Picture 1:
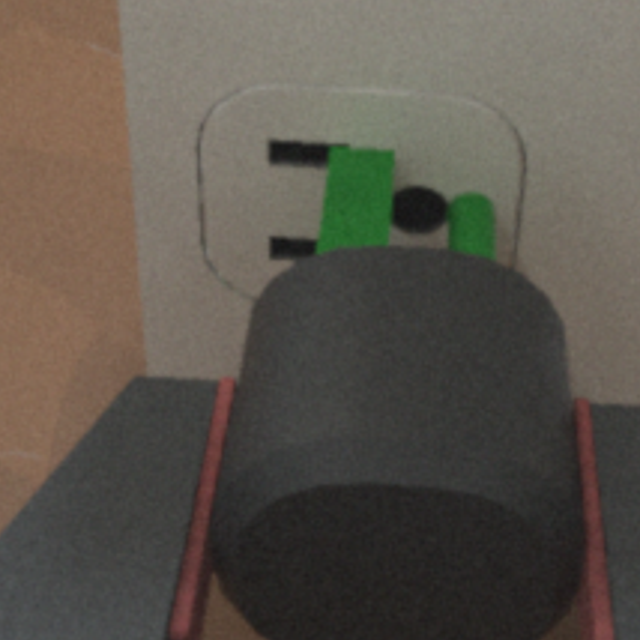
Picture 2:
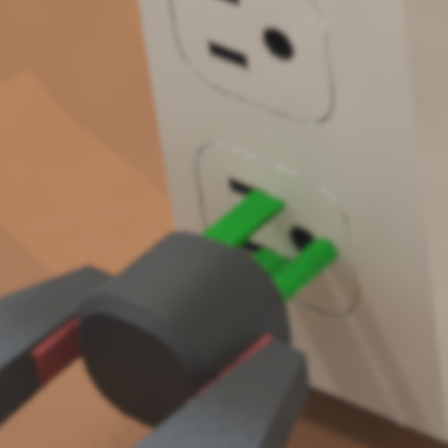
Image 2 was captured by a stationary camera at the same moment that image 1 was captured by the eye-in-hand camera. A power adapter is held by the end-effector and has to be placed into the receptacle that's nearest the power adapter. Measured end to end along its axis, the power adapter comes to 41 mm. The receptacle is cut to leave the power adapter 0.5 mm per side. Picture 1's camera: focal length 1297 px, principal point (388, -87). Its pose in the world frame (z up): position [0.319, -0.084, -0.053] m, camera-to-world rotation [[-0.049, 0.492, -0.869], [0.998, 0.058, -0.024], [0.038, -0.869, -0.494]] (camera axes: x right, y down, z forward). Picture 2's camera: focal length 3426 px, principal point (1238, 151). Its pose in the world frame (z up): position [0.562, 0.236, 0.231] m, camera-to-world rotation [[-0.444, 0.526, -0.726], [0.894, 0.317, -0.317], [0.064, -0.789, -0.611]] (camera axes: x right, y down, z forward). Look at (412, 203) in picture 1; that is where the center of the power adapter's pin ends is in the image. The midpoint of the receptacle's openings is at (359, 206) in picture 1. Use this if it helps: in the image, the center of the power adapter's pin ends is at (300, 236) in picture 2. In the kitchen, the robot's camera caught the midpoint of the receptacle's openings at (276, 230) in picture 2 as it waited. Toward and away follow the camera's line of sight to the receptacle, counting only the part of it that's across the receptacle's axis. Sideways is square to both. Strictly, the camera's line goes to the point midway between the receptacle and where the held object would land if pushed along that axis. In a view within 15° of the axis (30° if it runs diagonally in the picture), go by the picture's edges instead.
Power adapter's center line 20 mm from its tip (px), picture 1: (405, 361)
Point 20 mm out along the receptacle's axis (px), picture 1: (343, 364)
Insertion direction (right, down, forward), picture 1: [0.05, -0.49, 0.87]
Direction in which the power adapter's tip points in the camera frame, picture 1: [0.05, -0.49, 0.87]
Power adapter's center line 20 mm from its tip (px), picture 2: (222, 302)
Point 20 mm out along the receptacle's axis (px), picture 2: (198, 296)
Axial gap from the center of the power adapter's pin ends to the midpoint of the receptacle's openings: 0.1 mm
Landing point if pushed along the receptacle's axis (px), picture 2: (301, 236)
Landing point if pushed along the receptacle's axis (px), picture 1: (412, 202)

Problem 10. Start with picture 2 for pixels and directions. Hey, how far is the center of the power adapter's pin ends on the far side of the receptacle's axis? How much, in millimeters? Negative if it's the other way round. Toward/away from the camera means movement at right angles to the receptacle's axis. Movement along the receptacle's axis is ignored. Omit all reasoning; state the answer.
-4.3

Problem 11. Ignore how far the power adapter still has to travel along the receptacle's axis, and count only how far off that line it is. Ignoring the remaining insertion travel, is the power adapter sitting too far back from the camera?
No.

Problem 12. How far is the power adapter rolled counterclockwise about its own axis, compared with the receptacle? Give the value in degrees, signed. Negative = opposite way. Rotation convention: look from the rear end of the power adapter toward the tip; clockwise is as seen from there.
0.5

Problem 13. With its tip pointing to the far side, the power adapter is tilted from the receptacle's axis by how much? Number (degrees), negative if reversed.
0.0

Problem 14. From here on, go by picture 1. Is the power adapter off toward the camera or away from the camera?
toward the camera

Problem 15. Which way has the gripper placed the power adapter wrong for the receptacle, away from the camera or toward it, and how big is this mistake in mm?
Toward the camera, 1.1 mm.
